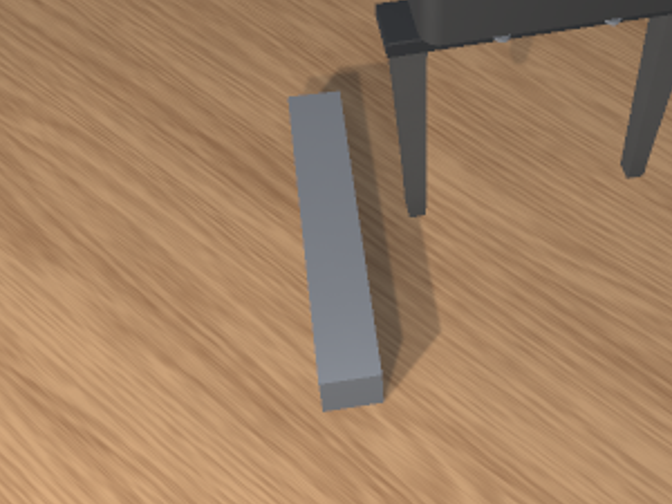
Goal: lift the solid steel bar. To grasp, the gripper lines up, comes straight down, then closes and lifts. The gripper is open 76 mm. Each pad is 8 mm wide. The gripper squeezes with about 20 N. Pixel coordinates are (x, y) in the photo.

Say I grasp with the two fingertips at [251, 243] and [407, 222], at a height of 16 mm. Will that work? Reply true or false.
true
